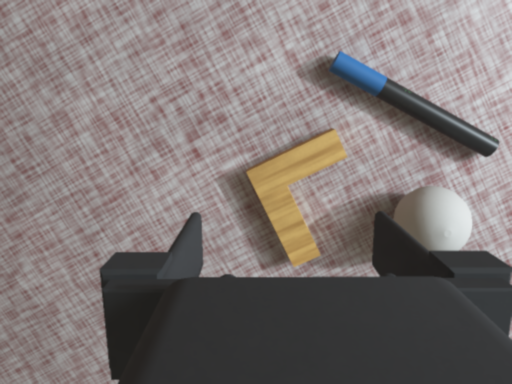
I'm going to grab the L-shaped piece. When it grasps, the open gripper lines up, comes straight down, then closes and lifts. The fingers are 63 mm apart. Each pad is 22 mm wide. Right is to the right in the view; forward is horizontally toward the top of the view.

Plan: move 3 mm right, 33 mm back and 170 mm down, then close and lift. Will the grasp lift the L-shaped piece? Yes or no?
Yes

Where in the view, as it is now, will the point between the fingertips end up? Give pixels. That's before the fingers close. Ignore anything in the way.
(275, 209)

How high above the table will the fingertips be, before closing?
9 mm
